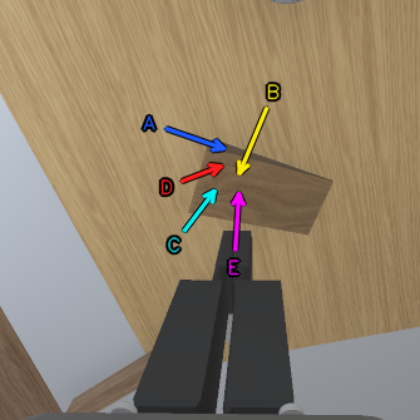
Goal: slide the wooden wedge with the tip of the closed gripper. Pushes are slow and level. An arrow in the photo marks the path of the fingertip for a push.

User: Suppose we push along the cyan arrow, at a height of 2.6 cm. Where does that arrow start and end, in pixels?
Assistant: From (184, 230) to (214, 191)

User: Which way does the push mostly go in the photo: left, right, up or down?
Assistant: up

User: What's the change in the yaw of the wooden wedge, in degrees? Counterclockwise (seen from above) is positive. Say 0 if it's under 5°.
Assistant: -24
